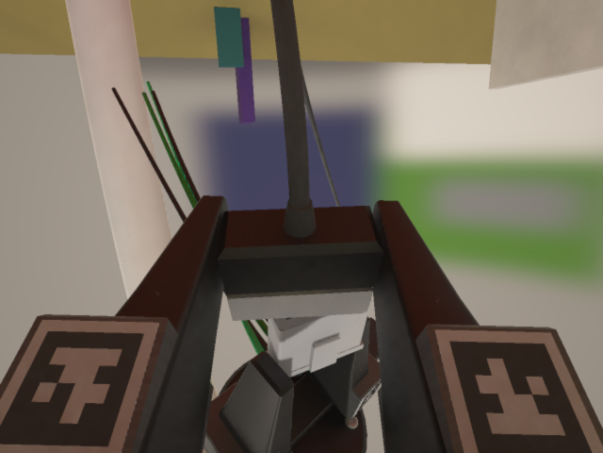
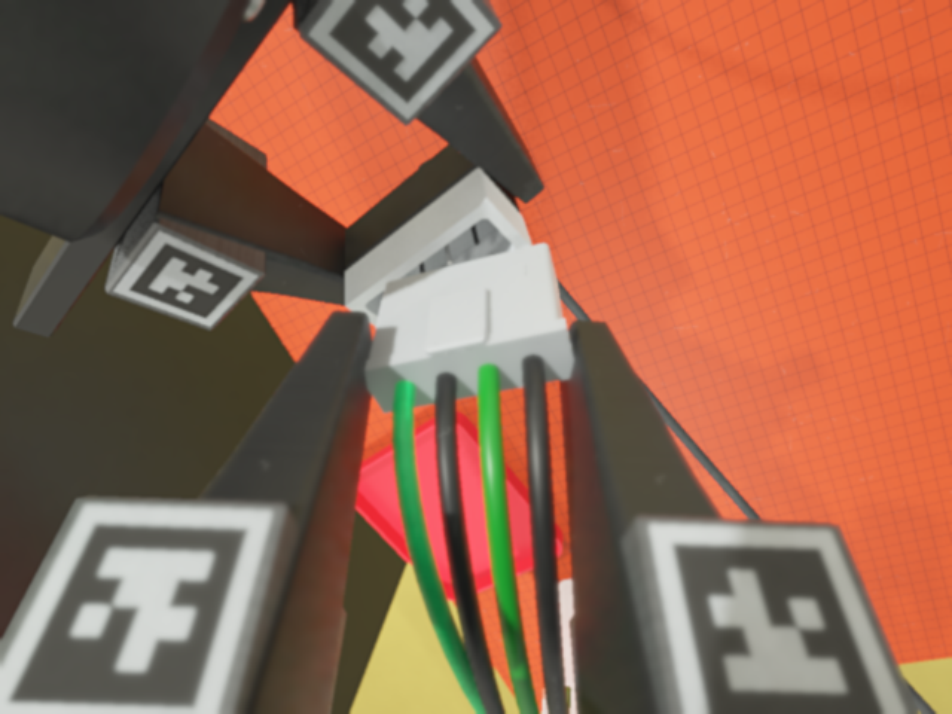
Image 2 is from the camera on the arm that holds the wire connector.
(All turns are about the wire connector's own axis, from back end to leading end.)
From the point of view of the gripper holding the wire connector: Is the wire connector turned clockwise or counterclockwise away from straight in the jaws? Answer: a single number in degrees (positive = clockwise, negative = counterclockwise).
-19

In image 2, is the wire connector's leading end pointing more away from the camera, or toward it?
away

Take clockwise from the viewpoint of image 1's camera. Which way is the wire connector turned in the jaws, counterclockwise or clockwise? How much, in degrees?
19 degrees clockwise
